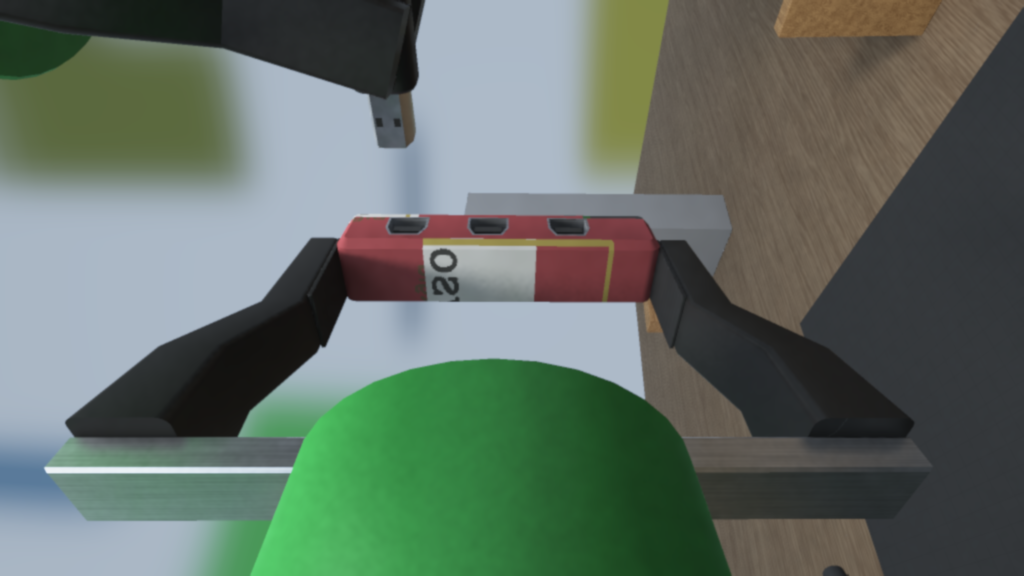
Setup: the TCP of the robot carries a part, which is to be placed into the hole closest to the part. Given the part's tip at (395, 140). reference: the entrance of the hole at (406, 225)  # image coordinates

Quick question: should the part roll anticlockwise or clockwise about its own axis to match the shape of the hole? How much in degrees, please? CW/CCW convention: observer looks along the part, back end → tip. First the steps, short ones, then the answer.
Across its tip, its midline runs from (375, 140) to (414, 140)
Matched to the hole, that would run from (375, 139) to (414, 140)
So it's rolled about 1° anticlockwise
Answer: 1° clockwise

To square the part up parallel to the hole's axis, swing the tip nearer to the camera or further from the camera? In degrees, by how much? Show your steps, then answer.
If it were straight, the part would be seen about 73° from end-on
It's seen about 62° from end-on
Its back end leans 73 - 62 = 11° nearer to the camera, so its tip points further from the camera
Answer: 11° nearer

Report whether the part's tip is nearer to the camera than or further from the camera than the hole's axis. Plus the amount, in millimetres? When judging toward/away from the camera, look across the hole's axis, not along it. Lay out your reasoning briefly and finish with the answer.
Tip at (395, 140), hole at (406, 225)
Gap along the axis ≈ 21.4 mm
Pushed straight in, it lands at (405, 231)
Its miss has a component of 5.8 px nearer to the camera
Scale that way ≈ 1.91 px/mm
Offset = 5.8 / 1.91 = 3.0 mm
Answer: 3.0 mm nearer
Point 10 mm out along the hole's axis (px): (402, 185)
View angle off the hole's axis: 64°
